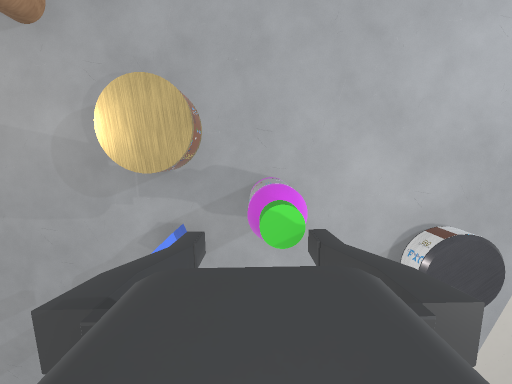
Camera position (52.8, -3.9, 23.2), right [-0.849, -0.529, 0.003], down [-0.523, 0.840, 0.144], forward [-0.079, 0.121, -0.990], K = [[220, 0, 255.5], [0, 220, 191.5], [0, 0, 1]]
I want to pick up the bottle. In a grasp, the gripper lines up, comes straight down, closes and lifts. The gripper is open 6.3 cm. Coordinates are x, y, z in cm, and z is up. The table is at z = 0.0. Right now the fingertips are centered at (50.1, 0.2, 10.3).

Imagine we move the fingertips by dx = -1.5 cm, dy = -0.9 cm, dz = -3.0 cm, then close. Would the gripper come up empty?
No.

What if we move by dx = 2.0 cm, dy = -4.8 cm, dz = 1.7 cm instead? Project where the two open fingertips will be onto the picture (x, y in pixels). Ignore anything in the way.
(211, 156) and (336, 154)

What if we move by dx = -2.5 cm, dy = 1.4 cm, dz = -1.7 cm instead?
(231, 267) and (320, 266)
